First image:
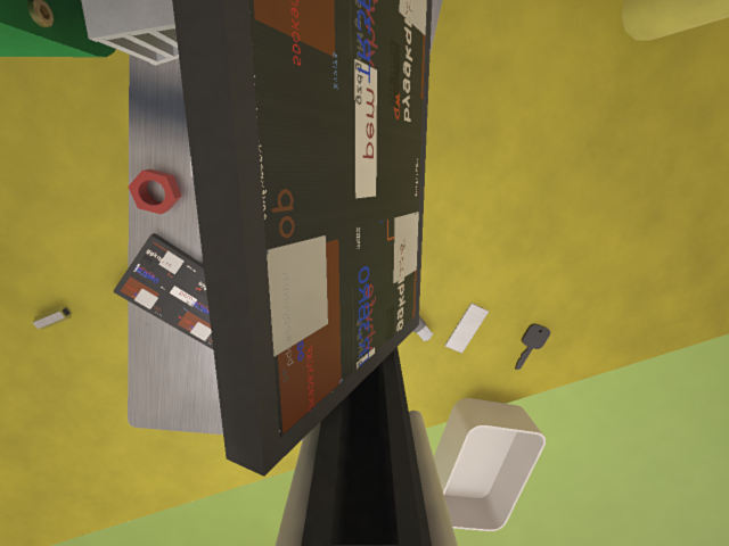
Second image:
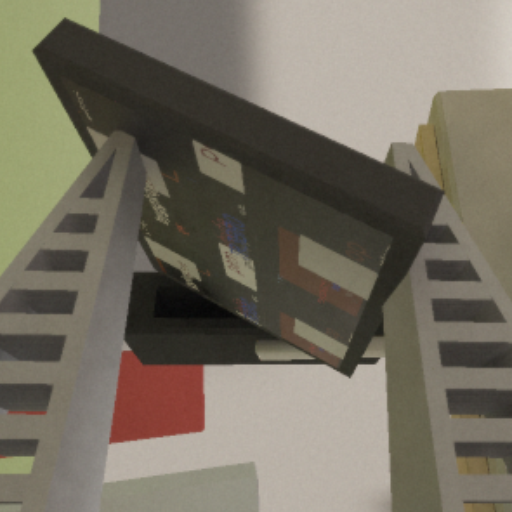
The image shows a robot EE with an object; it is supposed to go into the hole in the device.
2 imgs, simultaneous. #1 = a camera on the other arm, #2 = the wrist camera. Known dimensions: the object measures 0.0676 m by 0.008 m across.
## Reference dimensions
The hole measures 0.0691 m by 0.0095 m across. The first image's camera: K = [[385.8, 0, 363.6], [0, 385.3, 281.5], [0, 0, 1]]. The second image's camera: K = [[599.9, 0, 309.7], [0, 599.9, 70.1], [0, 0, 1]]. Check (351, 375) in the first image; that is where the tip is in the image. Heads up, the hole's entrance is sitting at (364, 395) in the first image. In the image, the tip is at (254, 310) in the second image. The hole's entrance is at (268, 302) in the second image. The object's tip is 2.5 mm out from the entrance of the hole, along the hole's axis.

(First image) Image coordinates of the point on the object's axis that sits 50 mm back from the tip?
(349, 146)

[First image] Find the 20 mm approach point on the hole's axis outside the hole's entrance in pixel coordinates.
(364, 312)

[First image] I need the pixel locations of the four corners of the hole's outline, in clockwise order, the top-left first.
(349, 328), (379, 328), (398, 544), (330, 544)

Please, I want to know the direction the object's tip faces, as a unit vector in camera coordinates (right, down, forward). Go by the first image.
[0.00, 0.96, 0.27]

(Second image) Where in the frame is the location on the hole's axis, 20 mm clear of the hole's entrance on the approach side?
(269, 283)

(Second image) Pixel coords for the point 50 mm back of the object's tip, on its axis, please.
(246, 255)

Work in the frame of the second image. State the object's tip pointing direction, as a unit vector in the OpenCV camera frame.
[-0.03, 0.58, 0.81]

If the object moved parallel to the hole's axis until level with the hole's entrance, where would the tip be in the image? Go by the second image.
(254, 312)

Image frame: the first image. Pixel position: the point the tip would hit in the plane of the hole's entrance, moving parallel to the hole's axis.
(351, 384)

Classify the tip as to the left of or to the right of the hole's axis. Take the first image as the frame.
left

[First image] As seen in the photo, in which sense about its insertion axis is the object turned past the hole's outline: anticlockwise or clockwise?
clockwise

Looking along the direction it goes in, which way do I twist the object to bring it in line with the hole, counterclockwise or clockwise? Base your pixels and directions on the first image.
Twist it 28° counterclockwise.

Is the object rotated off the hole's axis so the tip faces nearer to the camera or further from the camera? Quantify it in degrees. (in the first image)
nearer, 3 degrees

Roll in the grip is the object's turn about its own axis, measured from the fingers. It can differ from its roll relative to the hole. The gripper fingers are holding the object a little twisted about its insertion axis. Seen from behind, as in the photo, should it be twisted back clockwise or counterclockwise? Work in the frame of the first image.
Counterclockwise

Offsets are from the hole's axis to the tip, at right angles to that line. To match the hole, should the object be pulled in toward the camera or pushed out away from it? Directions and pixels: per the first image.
Pulled in

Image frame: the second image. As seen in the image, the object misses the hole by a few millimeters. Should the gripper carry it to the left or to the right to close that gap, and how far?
To the right, 4.0 mm

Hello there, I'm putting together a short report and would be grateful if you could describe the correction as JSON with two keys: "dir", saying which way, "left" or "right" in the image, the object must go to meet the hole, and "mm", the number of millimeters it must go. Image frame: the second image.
{"dir": "right", "mm": 4.0}
